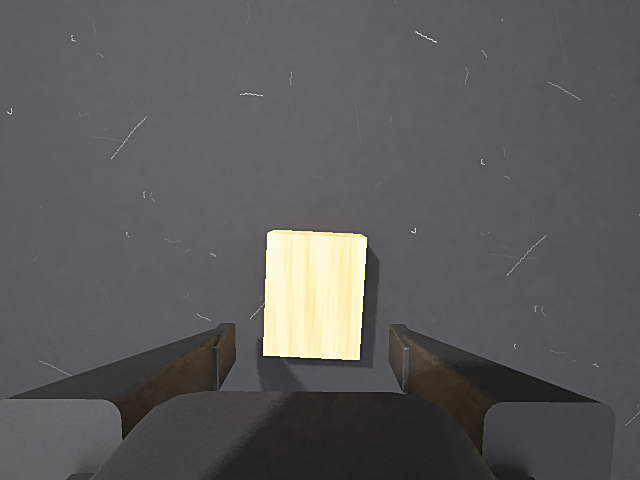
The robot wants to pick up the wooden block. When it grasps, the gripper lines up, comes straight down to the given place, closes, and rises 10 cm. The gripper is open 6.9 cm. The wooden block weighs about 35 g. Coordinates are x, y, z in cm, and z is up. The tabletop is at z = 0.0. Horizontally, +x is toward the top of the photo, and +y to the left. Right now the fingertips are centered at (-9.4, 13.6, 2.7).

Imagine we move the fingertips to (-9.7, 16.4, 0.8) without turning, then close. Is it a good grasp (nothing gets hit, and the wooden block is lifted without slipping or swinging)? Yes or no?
No
